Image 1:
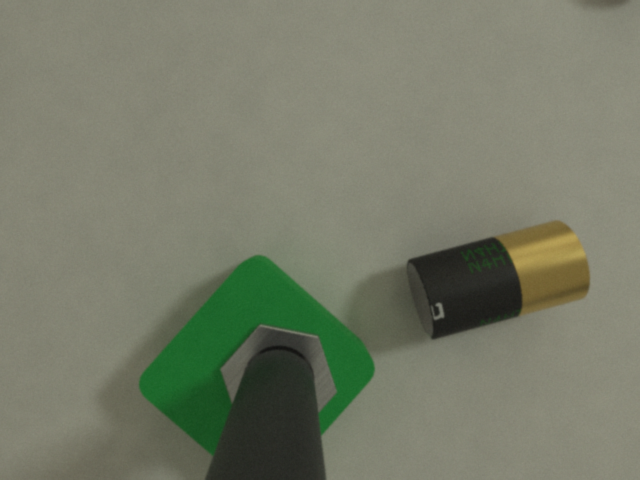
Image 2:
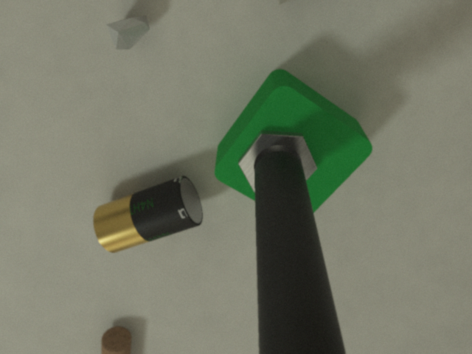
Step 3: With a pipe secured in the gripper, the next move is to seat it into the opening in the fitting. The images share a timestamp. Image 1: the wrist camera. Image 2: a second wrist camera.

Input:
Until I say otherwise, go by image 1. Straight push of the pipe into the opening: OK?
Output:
Yes. It's lined up and straight, so guide it straight in.
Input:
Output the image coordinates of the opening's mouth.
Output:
(278, 381)
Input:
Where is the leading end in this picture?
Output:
(277, 386)
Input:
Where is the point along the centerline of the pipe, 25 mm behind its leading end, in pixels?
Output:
(275, 410)
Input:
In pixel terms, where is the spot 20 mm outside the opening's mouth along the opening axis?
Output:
(276, 398)
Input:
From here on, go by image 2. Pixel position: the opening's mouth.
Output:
(277, 166)
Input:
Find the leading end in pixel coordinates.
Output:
(278, 172)
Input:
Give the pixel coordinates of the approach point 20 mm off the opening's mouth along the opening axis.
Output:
(280, 186)
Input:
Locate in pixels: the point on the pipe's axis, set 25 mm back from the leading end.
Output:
(282, 200)
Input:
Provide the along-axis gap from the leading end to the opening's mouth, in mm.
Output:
6.5
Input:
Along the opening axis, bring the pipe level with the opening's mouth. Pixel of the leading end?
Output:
(277, 166)
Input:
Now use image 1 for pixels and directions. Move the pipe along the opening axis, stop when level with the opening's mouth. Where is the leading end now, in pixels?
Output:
(278, 381)
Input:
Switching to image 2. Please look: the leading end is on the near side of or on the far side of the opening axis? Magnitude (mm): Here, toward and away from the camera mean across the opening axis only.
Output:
0.0 mm
